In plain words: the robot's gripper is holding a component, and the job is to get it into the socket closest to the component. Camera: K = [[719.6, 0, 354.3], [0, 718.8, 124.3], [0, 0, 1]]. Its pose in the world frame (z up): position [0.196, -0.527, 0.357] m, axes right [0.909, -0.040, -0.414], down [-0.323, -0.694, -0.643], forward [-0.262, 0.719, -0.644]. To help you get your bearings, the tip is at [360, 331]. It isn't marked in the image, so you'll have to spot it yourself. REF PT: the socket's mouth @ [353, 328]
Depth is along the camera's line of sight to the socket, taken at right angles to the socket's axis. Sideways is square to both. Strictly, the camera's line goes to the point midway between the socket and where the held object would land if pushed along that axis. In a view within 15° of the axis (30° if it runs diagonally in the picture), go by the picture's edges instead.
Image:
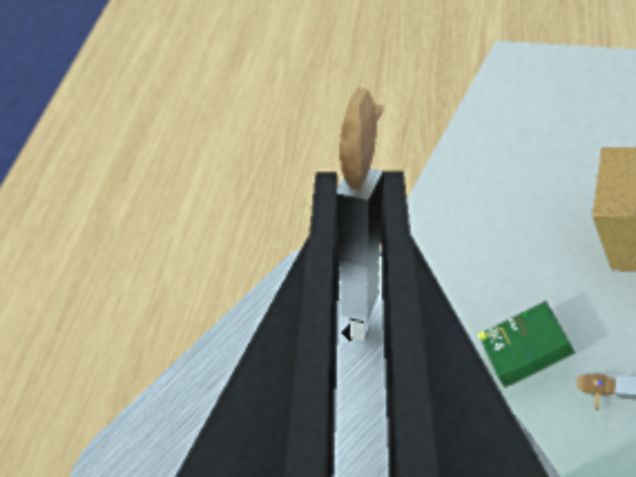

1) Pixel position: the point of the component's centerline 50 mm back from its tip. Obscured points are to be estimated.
[358, 109]
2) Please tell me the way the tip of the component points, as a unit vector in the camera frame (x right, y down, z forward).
[0.01, 0.82, 0.57]
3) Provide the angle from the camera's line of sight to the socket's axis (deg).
37°
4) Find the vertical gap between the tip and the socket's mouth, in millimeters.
1 mm
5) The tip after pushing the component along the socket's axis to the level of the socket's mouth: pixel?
[362, 333]
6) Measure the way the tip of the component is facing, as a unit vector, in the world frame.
[-0.41, -0.16, -0.90]
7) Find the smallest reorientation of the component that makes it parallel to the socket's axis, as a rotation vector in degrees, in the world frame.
[9, -24, 0]
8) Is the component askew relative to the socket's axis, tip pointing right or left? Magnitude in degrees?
Left, 25°
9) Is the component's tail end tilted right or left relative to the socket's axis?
Right
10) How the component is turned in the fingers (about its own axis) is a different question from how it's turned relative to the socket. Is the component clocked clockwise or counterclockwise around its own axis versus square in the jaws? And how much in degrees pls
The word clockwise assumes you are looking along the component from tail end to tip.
Can't tell exactly from this view: probably between 28° clockwise and 2° counterclockwise. A closer look or another angle would help.
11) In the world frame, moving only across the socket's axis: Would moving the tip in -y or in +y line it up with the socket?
+y
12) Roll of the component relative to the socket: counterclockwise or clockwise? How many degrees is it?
Hard to tell from this view: somewhere between 24° counterclockwise and 55° counterclockwise. I'd look again from closer, or from another side.
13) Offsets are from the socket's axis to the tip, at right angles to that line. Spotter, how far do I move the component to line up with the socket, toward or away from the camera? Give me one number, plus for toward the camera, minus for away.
-2 mm
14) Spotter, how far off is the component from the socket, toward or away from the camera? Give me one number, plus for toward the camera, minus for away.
+2 mm
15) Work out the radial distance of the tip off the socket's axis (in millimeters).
2 mm
